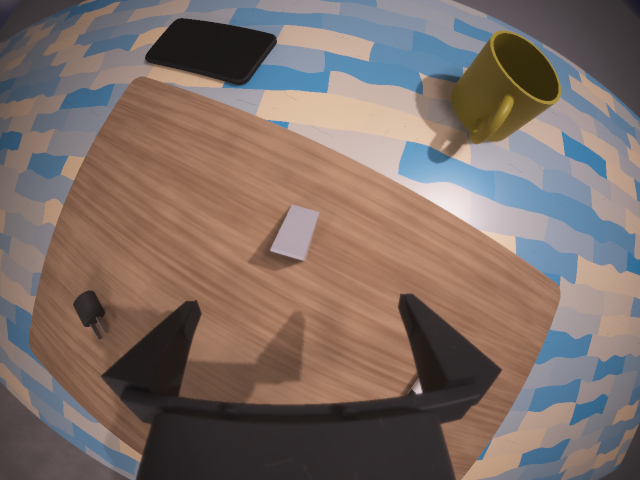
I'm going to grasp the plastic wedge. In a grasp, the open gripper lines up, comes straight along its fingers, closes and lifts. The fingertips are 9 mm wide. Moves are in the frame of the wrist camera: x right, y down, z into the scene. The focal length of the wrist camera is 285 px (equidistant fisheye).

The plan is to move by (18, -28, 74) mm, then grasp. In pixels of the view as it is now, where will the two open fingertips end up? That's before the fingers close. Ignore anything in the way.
(264, 245) and (396, 239)

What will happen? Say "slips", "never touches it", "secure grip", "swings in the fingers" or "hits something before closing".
secure grip

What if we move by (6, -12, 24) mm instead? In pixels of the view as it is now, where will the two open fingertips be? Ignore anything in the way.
(225, 277) and (398, 270)

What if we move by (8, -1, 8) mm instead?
(220, 302) and (410, 294)
